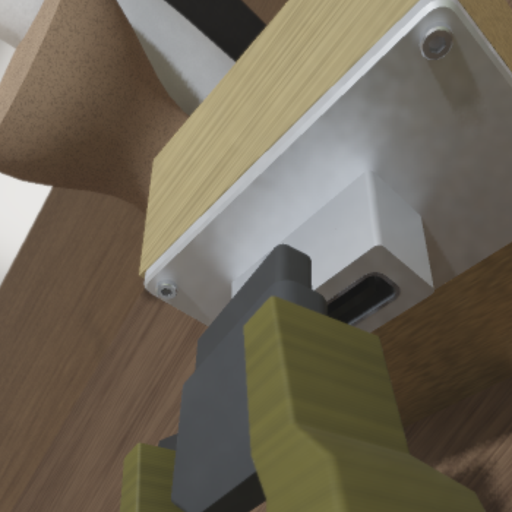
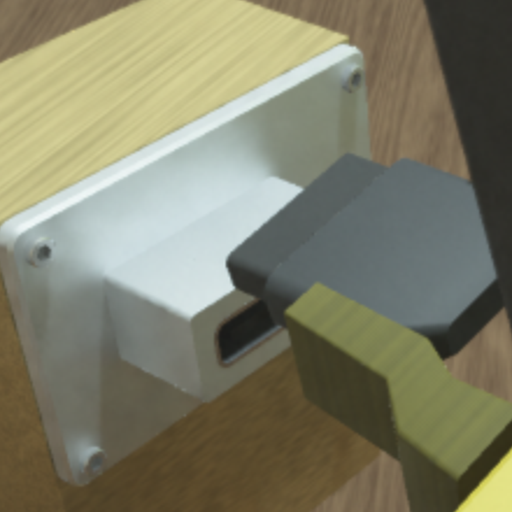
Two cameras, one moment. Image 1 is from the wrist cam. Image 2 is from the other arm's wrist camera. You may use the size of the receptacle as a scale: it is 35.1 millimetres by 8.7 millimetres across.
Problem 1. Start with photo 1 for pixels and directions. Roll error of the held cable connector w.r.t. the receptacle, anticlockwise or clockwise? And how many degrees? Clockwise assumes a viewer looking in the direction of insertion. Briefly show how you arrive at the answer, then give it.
Across its leading end, its midline runs from (233, 296) to (266, 311)
Matched to the receptacle, that would run from (235, 294) to (264, 313)
So it's rolled about 10° anticlockwise
Answer: Anticlockwise, 10°

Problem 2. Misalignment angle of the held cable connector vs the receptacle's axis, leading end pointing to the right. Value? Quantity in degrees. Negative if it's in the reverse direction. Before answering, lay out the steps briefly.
Leading end at (249, 303)
30 mm back along its center line: (244, 426)
If it were straight, that would be at (248, 428)
The difference has a component of 4.1 px to the left
At about 5.47 px/mm, that's 4.1 / 5.47 = 0.7 mm
Its rear end leans asin(0.7 / 30) = 1° that way, so its leading end points to the right
Answer: +1

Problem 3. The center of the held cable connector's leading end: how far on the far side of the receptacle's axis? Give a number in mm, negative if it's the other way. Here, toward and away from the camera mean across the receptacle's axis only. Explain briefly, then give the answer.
Photo 1: leading end at (249, 303), receptacle at (325, 324)
Photo 2: leading end at (293, 219), receptacle at (284, 304)
Let g be the gap along the axis, d the offset away from photo 1's camera, and s the offset to the right in photo 1
s ≈ -16.2 mm
In photo 1 it looks -5.4 mm out along the axis: 0.76 g + 0.65 d + 0.05 s = -5.4
In photo 2 it looks -14.5 mm across the axis (down is positive): 1.0 d - 0.02 s = -14.5
Solving: g = 6.6 mm, d = -14.8 mm
Answer: -14.8

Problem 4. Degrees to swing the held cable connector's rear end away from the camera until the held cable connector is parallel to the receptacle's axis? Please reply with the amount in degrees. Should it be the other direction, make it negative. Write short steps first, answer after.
Leading end at (249, 303)
30 mm back along its center line: (244, 426)
If it were straight, that would be at (248, 428)
The difference has a component of 1.2 px nearer to the camera
At about 2.94 px/mm, that's 1.2 / 2.94 = 0.4 mm
Its rear end leans asin(0.4 / 30) = 1° that way, so its leading end points further from the camera
Answer: +1

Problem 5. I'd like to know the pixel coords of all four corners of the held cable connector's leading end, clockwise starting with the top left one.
(280, 239), (315, 258), (225, 355), (194, 342)

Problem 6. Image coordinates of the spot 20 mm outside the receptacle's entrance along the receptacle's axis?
(330, 396)

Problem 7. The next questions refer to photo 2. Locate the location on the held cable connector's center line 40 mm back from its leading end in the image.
(469, 290)

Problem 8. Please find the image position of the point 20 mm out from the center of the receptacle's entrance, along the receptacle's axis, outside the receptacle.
(364, 341)

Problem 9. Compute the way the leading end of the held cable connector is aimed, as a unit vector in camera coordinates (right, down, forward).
[-0.81, -0.38, 0.45]

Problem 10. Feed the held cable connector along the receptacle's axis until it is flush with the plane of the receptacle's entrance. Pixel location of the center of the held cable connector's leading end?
(266, 207)

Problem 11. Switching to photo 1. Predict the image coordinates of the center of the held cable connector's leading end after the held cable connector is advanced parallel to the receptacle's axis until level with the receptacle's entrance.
(250, 280)
